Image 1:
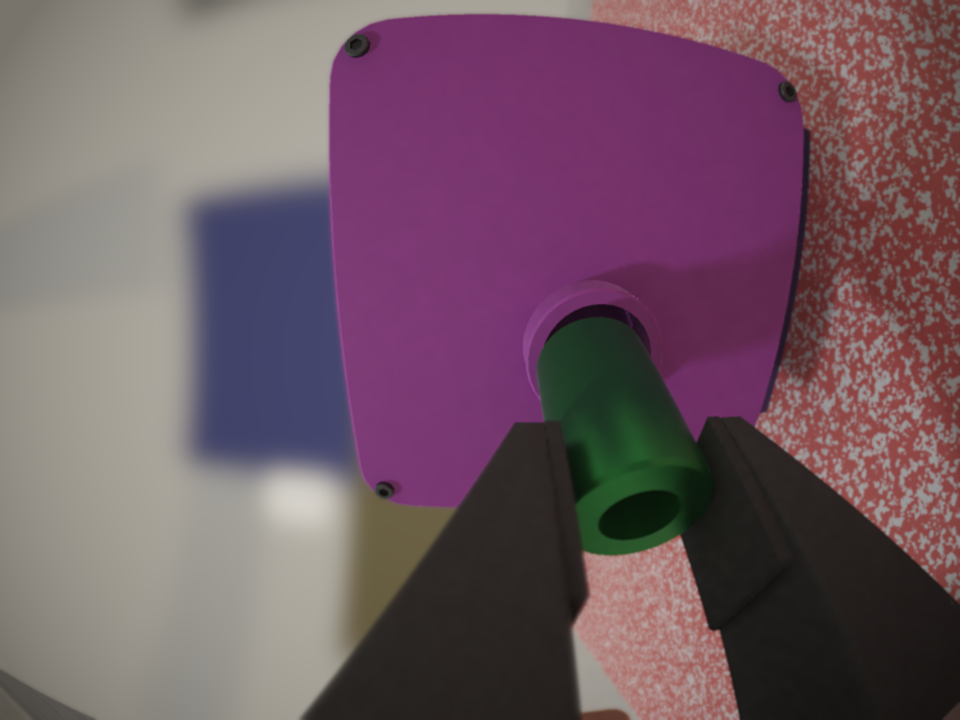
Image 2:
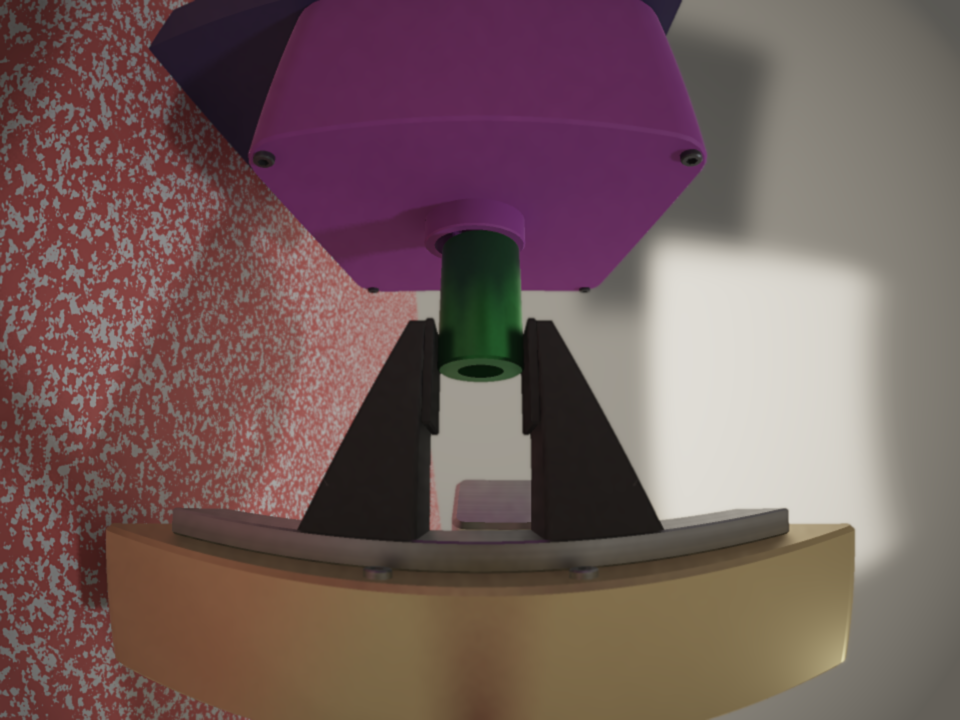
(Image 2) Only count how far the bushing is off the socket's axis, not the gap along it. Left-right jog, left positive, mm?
1.5 mm

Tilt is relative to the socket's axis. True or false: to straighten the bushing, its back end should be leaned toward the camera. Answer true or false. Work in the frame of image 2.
false

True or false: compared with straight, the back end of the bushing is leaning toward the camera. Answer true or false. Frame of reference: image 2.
true
